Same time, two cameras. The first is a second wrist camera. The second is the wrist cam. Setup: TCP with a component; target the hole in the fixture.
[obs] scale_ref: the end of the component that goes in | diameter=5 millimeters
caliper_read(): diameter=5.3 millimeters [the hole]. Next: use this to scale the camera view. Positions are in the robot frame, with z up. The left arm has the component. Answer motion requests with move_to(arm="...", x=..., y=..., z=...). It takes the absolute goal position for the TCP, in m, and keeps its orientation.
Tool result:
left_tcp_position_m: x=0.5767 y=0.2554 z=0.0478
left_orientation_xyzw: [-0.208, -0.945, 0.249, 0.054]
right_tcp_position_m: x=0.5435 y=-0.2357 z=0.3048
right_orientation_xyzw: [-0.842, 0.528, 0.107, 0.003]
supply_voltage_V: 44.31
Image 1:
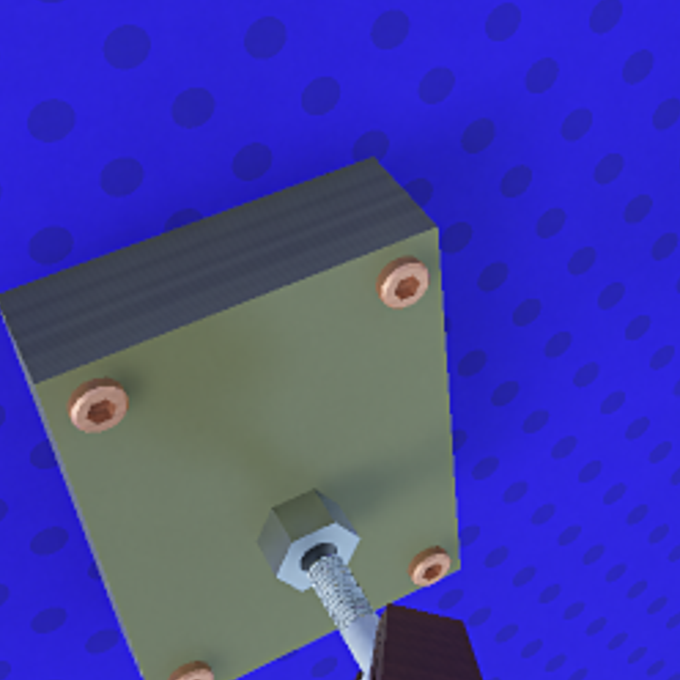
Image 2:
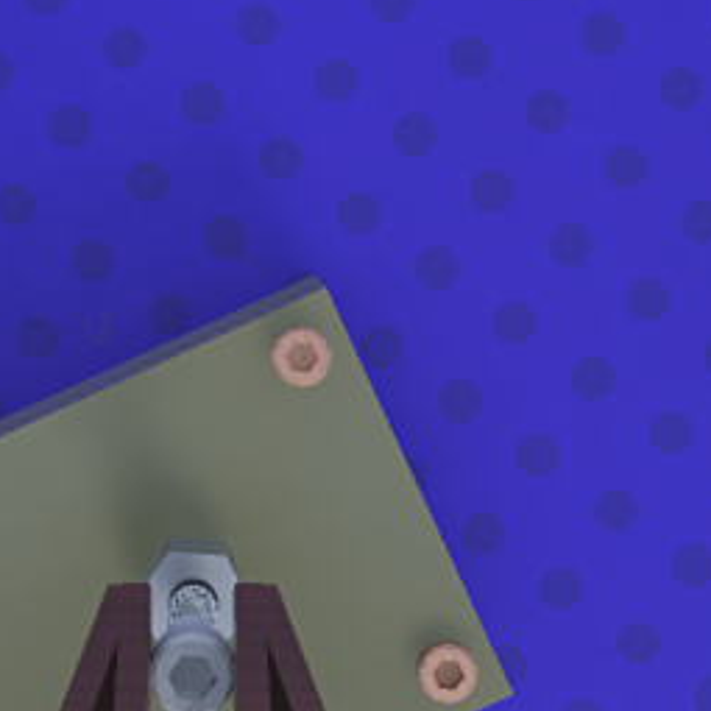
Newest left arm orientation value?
[-0.208, -0.945, 0.249, 0.054]
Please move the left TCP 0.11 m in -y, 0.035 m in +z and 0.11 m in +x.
move_to(arm="left", x=0.6867, y=0.1454, z=0.0828)
